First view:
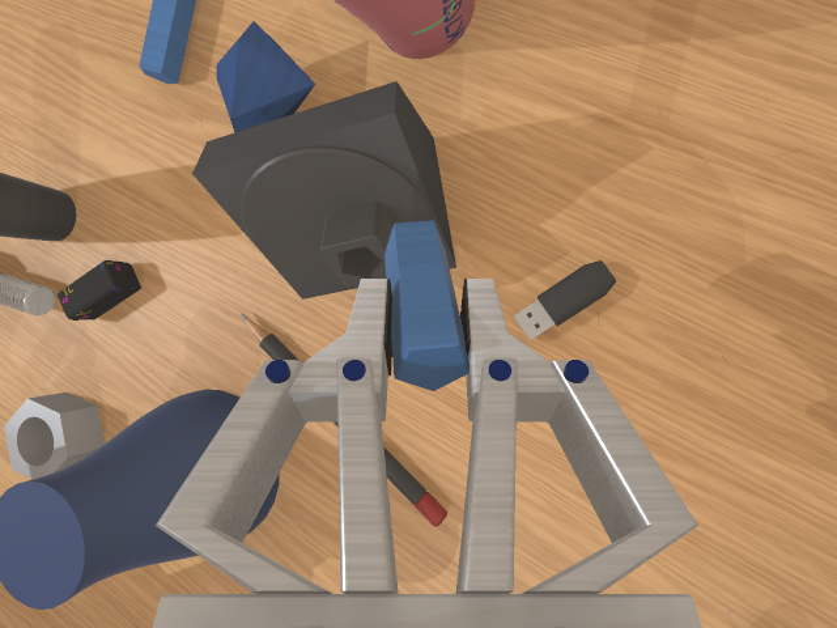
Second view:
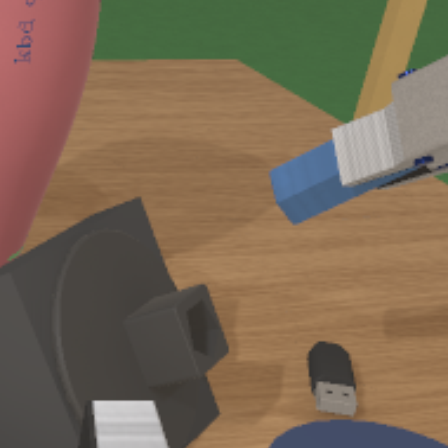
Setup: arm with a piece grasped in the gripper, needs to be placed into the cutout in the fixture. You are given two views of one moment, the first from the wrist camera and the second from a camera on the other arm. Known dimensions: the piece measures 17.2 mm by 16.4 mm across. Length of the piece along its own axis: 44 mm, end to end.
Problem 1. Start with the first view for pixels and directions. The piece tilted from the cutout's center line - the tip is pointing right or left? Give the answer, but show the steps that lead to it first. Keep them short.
Tip at (414, 242)
30 mm back along its center line: (426, 320)
If it were straight, that would be at (412, 332)
The difference has a component of 12.0 px right
At about 4.19 px/mm, that's 12.0 / 4.19 = 2.9 mm
Its tail end leans asin(2.9 / 30) = 6° that way, so its tip points left
So: left
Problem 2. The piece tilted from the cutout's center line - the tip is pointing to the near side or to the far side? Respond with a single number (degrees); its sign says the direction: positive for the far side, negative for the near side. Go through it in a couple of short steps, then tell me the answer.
If it were straight, the piece would be seen about 46° from end-on
It's seen about 37° from end-on
Its tail end leans 46 - 37 = 9° to the near side, so its tip points to the far side
So: +9
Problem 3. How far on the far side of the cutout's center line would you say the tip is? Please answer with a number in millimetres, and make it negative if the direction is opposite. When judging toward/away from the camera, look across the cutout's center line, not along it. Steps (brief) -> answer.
The first view: tip at (414, 242), cutout at (360, 263)
The second view: tip at (282, 196), cutout at (203, 329)
Let g be the gap along the axis, d the offset away from the first view's camera, and s the offset to the right in the first view
s ≈ 16.5 mm
In the first view it looks -7.5 mm out along the axis: 0.75 g + 0.66 d - 0.04 s = -7.5
In the second view it looks -31.2 mm across the axis (down is positive): 0.98 d + 0.2 s = -31.2
Solving: g = 21.9 mm, d = -35.2 mm
So: -35.2
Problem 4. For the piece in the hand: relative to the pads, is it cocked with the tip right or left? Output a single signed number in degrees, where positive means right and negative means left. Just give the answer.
-6
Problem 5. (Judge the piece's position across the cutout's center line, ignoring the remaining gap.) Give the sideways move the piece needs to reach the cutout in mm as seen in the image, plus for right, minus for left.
-16.5 mm
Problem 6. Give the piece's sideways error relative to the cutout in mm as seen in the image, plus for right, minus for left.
+16.5 mm
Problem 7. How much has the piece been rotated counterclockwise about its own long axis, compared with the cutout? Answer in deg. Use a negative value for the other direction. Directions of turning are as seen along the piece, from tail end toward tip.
-18
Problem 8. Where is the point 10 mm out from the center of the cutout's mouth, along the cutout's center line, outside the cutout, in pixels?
(357, 284)
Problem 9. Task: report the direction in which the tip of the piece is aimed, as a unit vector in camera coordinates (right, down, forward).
[-0.11, -0.72, 0.69]
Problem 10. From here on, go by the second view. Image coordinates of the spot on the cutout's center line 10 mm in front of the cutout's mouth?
(234, 321)
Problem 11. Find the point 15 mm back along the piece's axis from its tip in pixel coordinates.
(332, 172)
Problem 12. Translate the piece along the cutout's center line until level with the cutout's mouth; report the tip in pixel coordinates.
(216, 219)
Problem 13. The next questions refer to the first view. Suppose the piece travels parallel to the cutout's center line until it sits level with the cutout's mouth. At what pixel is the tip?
(415, 191)
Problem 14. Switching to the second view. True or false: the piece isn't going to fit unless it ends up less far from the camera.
True
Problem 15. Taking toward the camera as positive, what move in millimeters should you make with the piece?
24.8 mm
